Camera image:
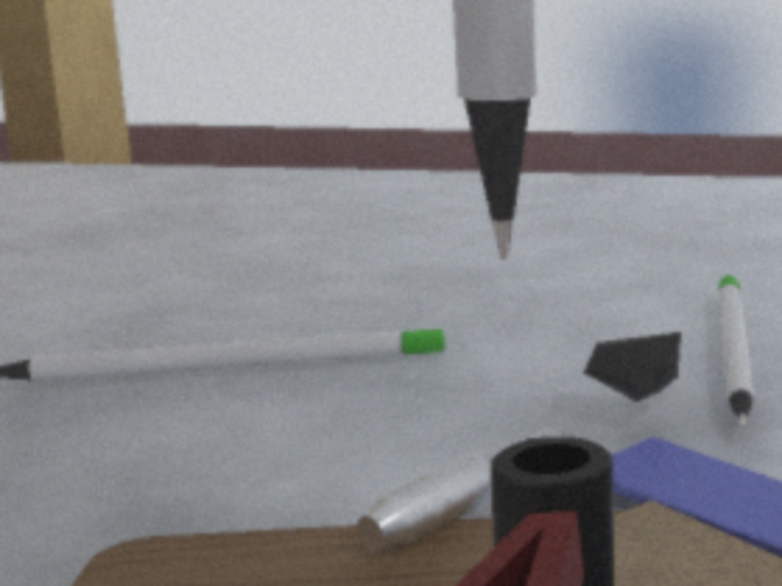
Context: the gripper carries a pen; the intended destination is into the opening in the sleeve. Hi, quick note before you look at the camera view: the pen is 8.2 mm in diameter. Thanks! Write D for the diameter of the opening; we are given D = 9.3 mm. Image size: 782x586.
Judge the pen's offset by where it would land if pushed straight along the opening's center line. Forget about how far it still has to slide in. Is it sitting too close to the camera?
Yes
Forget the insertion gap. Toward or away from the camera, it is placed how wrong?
Too much toward the camera
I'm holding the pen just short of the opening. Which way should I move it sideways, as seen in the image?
Right.
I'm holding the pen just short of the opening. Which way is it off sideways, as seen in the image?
Left.
